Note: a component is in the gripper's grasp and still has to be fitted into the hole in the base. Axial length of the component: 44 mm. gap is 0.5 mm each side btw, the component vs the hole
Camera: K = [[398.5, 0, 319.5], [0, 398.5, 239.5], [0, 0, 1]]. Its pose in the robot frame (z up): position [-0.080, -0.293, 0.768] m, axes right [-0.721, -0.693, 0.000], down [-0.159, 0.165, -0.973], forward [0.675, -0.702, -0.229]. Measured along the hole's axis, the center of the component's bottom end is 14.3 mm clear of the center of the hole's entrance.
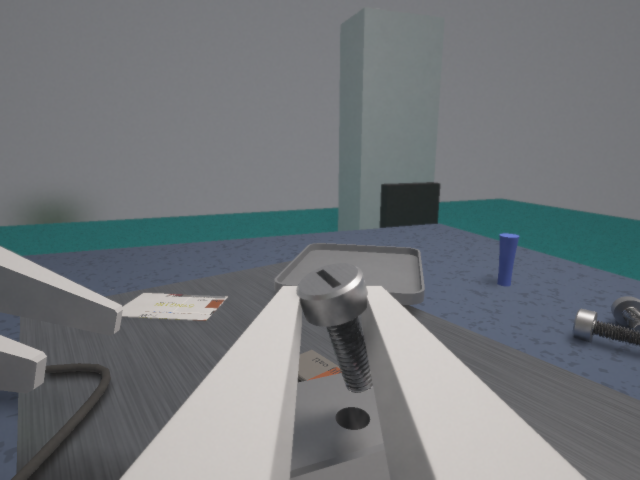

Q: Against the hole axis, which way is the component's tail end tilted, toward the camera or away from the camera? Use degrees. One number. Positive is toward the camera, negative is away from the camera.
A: +10
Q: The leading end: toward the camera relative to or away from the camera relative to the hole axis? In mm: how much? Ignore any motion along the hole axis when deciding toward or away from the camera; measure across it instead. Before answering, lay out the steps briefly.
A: Leading end at [361, 381], hole at [352, 418]
Gap along the axis ≈ 14.3 mm
Pushed straight in, it lands at [360, 415]
Its miss has a component of 2.7 px away from the camera
Scale that way ≈ 1.75 px/mm
Offset = 2.7 / 1.75 = 1.5 mm
Final answer: Away, 1.5 mm
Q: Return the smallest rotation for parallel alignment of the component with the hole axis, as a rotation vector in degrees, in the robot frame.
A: [17, -6, 0]
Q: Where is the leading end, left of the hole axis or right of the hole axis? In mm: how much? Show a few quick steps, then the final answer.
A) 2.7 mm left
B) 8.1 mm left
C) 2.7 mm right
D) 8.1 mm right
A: Leading end at [361, 381], hole at [352, 418]
Gap along the axis ≈ 14.3 mm
Pushed straight in, it lands at [360, 415]
Its miss has a component of 7.3 px right
Scale that way ≈ 2.68 px/mm
Offset = 7.3 / 2.68 = 2.7 mm
Final answer: C
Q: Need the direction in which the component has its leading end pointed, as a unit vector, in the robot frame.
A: [-0.11, -0.29, -0.95]
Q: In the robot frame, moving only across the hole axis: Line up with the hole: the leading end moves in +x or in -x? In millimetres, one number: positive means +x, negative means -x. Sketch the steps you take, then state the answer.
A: Move right ≈ -2.7 mm, along [-0.79, -0.61, 0.00]
Move away from the camera ≈ -1.5 mm, along [0.61, -0.79, 0.00]
x: -2.7 × -0.79 + -1.5 × 0.61 = 1.2 mm
Final answer: +1.2
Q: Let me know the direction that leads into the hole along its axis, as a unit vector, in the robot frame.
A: [0.00, 0.00, -1.00]
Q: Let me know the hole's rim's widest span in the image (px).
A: 35 px
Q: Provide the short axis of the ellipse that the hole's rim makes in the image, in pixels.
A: 23 px
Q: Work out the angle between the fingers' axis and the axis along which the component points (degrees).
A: 84°
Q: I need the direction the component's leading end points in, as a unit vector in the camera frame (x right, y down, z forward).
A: [0.28, 0.89, 0.35]
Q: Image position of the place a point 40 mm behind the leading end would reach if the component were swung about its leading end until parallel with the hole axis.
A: [363, 278]
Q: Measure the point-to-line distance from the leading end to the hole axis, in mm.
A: 3.1 mm
